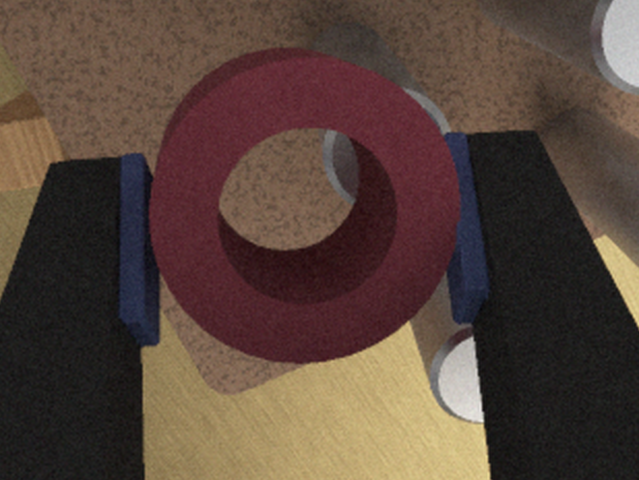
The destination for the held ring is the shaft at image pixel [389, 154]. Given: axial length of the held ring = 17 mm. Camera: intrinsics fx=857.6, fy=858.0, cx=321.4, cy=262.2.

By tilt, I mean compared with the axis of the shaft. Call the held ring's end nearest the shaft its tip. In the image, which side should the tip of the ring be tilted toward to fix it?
Right

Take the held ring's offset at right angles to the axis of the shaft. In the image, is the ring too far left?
Yes

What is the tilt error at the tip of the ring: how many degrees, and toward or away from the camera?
4° away from the camera

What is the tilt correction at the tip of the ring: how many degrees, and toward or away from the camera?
4° toward the camera

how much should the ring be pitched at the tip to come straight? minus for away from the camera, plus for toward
+4°
